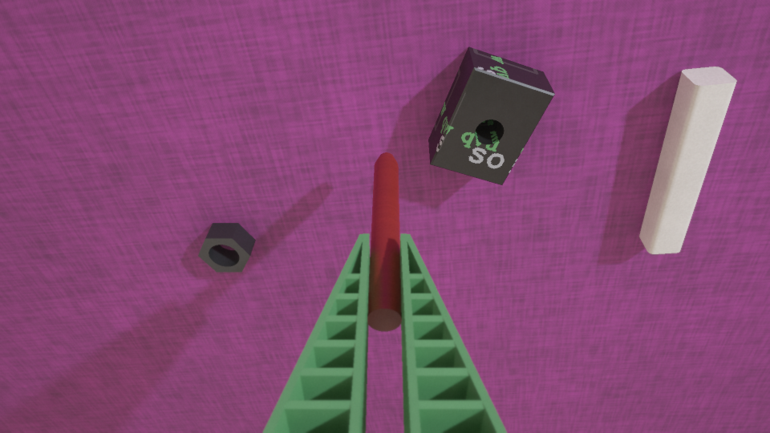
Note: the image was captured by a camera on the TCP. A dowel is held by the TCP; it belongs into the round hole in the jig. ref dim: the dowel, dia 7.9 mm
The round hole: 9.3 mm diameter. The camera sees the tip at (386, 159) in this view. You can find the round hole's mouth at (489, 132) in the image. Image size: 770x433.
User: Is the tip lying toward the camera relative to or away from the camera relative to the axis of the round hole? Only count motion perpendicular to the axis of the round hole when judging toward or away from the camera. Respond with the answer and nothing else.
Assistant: away
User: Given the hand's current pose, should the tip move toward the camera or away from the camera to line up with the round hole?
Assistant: toward
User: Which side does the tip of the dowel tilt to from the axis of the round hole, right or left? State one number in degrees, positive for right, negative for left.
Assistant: -1.3
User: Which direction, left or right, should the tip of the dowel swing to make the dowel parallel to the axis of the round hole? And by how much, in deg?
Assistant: right, 1.3 deg
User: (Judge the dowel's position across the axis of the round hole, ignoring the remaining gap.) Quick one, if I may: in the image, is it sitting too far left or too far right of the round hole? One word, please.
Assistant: left
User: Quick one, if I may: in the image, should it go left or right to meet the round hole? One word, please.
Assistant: right
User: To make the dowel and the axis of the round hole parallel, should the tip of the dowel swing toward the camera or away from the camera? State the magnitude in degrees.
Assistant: toward, 0.8 deg
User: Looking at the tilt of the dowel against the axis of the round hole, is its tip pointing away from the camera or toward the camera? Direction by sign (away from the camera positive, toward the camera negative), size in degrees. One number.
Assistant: +0.8
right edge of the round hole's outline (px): (503, 130)
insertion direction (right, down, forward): [0.03, -0.63, 0.78]
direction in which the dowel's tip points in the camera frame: [0.01, -0.61, 0.79]
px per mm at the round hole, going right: 3.2
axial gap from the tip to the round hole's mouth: 1.1 mm
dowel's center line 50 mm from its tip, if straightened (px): (381, 264)
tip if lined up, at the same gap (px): (489, 134)
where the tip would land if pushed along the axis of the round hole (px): (386, 157)
